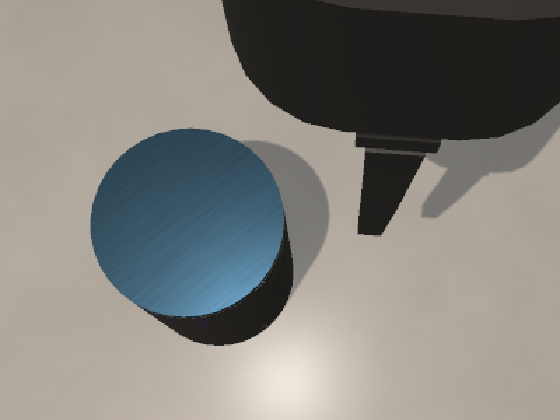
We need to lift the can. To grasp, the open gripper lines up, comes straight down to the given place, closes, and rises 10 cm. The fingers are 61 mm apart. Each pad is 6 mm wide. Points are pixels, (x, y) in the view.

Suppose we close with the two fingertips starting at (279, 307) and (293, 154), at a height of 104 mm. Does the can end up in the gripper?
No.
